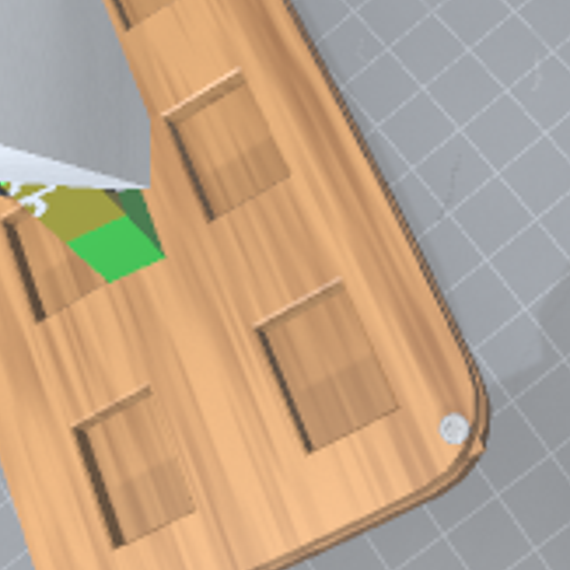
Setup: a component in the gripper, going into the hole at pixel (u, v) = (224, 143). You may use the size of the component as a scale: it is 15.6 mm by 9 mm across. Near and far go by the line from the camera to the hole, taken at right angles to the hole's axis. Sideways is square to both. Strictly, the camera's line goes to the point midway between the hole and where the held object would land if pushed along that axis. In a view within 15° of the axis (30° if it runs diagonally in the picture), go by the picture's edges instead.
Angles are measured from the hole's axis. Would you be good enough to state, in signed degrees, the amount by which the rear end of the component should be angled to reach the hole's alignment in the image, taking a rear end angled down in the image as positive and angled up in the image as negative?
+8°
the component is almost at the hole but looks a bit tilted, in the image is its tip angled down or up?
its tip is angled down.
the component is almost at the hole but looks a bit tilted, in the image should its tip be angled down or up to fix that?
its tip should be angled up.
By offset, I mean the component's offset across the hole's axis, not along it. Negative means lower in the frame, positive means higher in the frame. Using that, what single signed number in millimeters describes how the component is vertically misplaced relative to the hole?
-19.8 mm
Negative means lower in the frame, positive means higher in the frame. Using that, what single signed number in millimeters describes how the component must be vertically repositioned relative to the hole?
+19.8 mm
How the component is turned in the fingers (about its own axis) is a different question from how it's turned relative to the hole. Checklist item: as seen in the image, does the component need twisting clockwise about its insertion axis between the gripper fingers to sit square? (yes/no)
Yes
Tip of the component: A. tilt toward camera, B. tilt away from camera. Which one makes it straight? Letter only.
A
